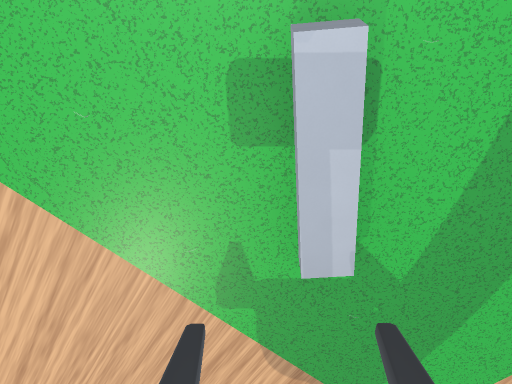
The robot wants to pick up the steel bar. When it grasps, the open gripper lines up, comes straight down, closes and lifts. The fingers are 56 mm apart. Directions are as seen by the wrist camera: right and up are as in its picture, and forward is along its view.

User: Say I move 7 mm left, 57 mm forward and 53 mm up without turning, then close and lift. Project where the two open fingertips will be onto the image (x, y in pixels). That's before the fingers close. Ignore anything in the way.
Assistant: (205, 174) and (325, 173)

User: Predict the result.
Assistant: A finger hits the steel bar on the way in.

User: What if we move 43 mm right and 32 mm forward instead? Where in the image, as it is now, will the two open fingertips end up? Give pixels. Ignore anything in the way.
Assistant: (320, 302) and (458, 302)

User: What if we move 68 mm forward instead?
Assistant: (222, 282) and (335, 282)
